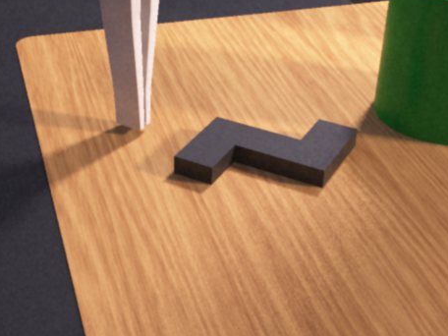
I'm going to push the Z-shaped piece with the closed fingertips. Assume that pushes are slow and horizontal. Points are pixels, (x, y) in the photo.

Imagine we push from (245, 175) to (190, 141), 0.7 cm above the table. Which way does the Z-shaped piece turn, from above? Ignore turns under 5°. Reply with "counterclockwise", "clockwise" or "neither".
clockwise
